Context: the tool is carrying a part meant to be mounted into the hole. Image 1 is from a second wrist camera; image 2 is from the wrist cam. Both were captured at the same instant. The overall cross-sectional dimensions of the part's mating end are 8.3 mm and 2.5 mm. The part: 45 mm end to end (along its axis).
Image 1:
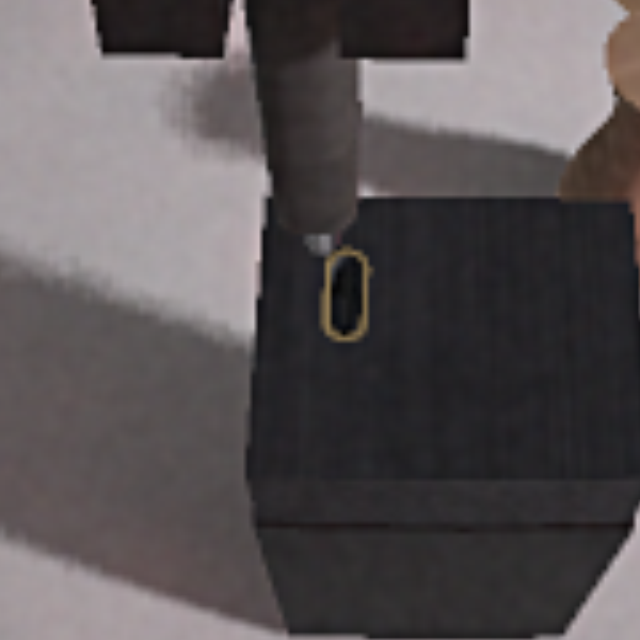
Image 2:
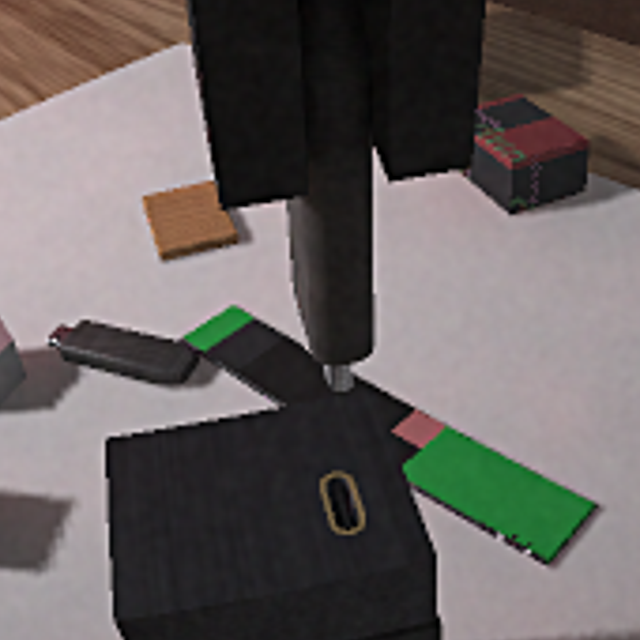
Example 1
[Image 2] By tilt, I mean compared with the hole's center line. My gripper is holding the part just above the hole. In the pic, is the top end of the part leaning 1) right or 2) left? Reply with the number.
1

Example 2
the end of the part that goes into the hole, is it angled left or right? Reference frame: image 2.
left

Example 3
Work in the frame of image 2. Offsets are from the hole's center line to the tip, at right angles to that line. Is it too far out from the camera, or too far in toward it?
Too far out from the camera, 3 mm.

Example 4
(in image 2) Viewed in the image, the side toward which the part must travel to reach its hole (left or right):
Left

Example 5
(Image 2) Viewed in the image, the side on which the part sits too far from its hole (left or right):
Right

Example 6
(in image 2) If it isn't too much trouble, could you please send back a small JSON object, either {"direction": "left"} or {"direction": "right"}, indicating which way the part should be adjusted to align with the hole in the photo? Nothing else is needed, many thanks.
{"direction": "left"}

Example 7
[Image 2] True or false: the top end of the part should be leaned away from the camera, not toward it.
True
